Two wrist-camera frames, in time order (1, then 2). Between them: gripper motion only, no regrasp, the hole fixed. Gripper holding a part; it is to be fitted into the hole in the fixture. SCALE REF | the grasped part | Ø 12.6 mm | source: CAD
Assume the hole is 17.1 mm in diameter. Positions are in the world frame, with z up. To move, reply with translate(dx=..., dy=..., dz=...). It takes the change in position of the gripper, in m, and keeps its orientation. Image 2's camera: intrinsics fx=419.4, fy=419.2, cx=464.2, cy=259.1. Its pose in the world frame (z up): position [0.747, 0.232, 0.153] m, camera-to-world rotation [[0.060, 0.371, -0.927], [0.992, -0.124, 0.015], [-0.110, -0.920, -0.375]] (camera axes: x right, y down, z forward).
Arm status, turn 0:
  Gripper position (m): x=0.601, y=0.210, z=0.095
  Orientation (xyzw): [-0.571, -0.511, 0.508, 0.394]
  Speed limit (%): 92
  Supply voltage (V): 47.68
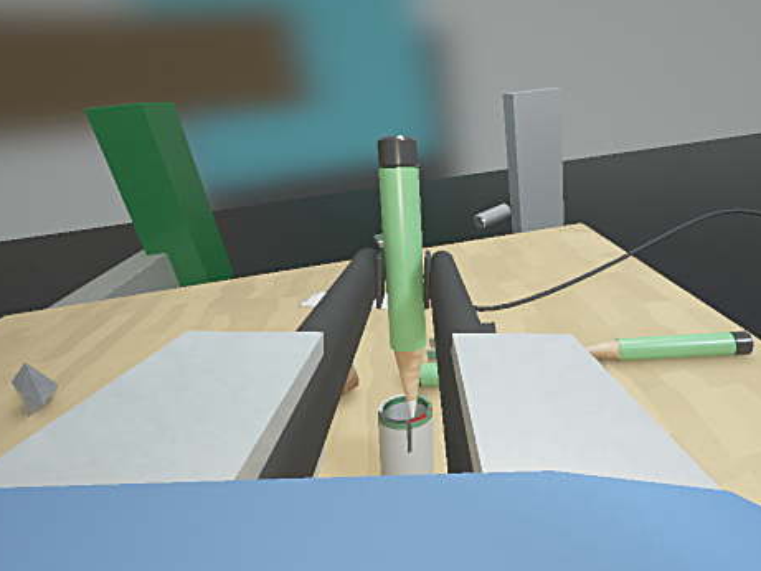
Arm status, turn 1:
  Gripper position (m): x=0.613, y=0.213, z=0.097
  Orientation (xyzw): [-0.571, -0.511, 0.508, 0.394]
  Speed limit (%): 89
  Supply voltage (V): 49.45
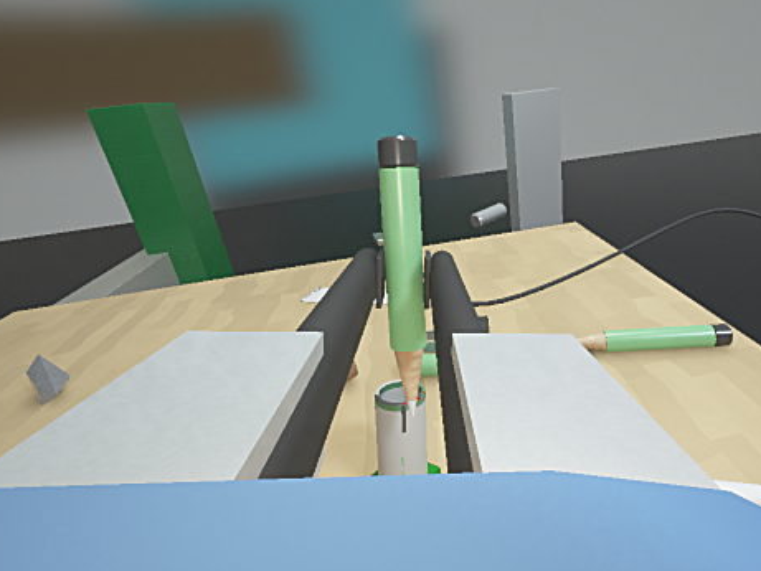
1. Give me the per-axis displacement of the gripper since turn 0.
x=0.012, y=0.003, z=0.002

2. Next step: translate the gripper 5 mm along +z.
translate(dx=0.000, dy=0.000, dz=0.005)
